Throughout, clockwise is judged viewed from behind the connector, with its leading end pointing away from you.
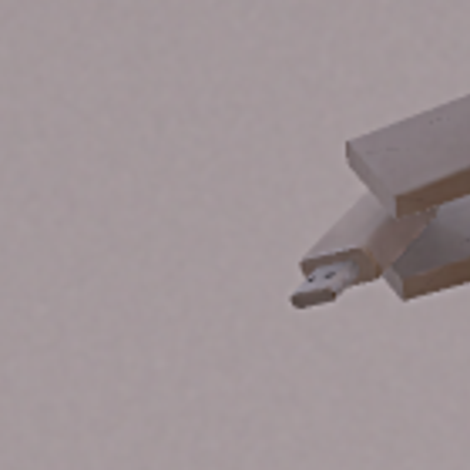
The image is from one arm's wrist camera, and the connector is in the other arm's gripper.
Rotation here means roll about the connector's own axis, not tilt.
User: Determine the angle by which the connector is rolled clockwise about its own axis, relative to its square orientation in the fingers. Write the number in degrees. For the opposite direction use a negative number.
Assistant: 26.6
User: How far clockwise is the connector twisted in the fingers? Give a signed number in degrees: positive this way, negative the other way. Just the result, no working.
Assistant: 26.6
